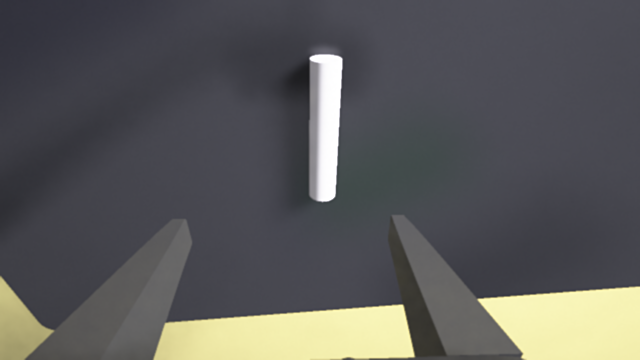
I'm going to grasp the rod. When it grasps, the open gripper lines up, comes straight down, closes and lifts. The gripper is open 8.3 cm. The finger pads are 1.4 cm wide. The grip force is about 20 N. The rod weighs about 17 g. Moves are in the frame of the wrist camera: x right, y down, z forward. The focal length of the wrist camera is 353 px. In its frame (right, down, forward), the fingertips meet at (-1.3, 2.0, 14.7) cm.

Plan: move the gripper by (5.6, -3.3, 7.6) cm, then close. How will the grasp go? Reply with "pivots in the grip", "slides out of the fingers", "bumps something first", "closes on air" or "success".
bumps something first

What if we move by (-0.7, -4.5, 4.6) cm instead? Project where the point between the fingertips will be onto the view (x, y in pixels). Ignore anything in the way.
(284, 135)

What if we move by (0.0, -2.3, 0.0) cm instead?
(289, 173)

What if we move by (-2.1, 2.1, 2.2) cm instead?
(250, 265)
